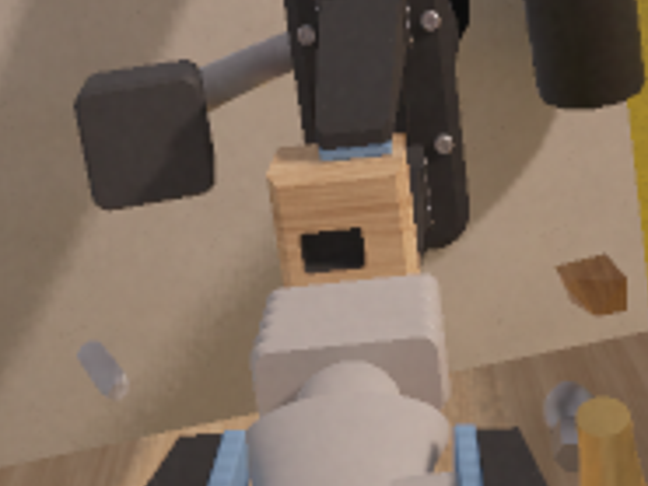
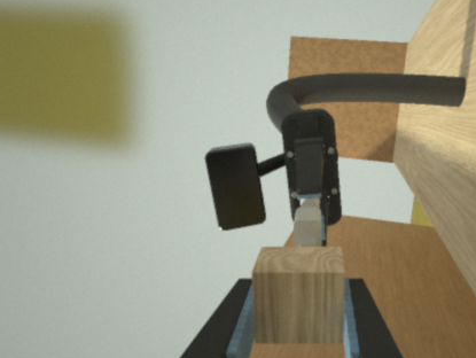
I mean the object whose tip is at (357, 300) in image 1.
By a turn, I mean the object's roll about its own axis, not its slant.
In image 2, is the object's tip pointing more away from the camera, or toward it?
Toward
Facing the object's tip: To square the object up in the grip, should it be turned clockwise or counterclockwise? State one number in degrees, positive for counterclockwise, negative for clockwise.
+5
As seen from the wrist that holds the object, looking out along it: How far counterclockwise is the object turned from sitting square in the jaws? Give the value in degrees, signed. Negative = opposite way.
+5
